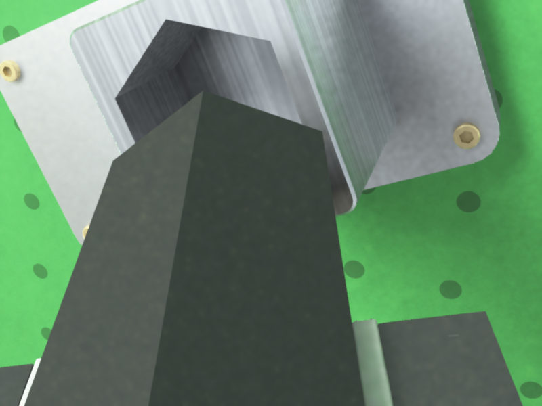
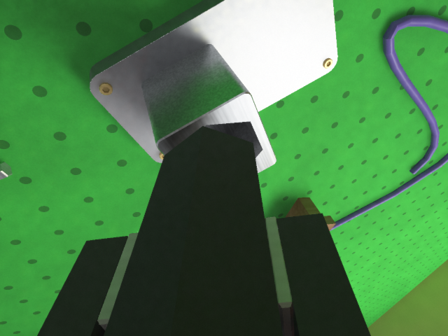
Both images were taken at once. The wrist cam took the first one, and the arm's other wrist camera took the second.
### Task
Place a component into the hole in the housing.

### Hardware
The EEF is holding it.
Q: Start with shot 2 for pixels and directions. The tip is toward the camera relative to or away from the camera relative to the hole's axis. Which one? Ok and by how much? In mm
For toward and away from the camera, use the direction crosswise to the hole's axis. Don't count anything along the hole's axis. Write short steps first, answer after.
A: Shot 2: tip at (213, 167), hole at (224, 154)
Shot 1: tip at (228, 190), hole at (209, 121)
Let g be the gap along the axis, d the offset away from shot 2's camera, and s the offset to the right in shot 2
s ≈ -4.7 mm
In shot 2 it looks 2.0 mm out along the axis: 0.71 g + 0.71 d + 0.03 s = 2.0
In shot 1 it looks 8.1 mm across the axis (down is positive): -0.93 d - 0.38 s = 8.1
Solving: g = 9.8 mm, d = -6.8 mm
=> toward, 6.8 mm
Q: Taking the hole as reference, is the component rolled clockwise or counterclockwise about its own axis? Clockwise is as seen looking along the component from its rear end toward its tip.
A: clockwise
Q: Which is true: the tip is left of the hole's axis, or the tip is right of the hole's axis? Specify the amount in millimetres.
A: left, 4.7 mm
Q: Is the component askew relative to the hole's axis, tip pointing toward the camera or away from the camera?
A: away
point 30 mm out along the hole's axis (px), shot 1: (84, 215)
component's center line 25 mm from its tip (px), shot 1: (216, 344)
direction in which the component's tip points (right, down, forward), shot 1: [-0.01, -0.57, 0.82]
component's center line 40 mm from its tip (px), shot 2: (204, 302)
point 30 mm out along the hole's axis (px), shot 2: (261, 228)
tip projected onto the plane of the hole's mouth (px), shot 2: (204, 146)
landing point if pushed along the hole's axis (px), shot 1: (254, 162)
